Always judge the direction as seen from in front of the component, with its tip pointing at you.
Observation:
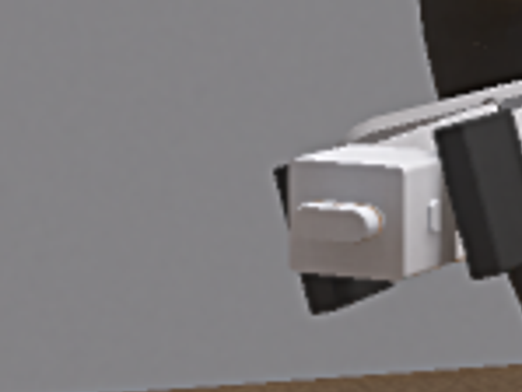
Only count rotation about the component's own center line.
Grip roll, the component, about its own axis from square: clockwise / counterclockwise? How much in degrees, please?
clockwise, 16°
